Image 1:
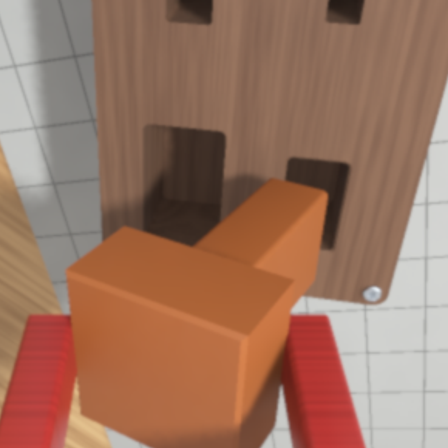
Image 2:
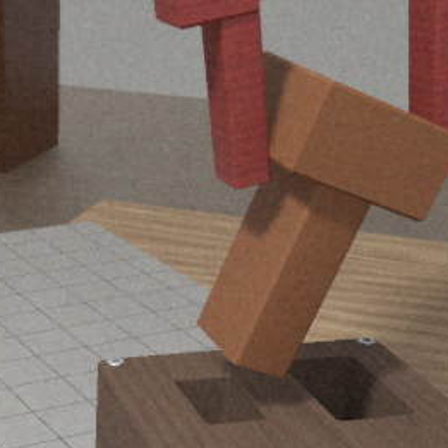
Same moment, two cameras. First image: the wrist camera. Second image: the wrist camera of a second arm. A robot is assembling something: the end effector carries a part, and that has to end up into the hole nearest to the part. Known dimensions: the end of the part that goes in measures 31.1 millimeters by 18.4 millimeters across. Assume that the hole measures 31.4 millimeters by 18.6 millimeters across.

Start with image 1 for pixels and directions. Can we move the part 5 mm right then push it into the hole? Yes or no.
No. Tilt the part's tail end 21° right and 2° to the far side, pivoting on its tip. Then make that move, and push it straight in.
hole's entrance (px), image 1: (311, 206)
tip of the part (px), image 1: (292, 231)
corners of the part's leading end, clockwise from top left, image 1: (268, 176), (328, 191), (314, 283), (260, 266)
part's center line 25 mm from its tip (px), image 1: (255, 270)
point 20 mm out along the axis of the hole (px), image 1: (309, 239)
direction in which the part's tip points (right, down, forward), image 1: [0.52, -0.50, 0.69]
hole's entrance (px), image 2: (220, 397)
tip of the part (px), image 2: (239, 349)
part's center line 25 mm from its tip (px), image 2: (275, 272)
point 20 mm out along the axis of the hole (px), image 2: (225, 336)
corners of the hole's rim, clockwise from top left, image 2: (174, 379), (230, 374), (268, 418), (208, 424)
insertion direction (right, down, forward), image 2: [-0.02, 0.87, 0.49]
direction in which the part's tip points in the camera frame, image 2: [-0.37, 0.85, 0.39]
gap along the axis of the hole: 15 mm
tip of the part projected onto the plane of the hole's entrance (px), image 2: (235, 395)
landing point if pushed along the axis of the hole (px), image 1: (294, 207)
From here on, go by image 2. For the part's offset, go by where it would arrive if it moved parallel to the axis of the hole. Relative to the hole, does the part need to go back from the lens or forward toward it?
Forward toward the lens, 3 mm.
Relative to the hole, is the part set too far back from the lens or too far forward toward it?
Too far back from the lens, 3 mm.
